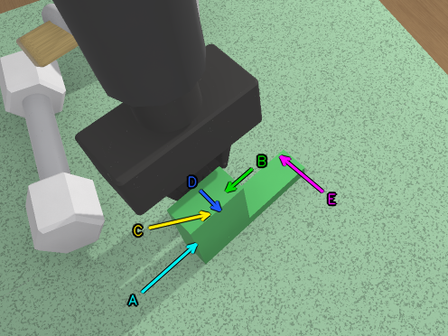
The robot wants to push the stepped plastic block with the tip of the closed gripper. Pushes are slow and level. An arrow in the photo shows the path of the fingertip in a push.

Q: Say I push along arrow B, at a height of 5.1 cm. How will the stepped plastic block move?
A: It slides along with almost no turn.
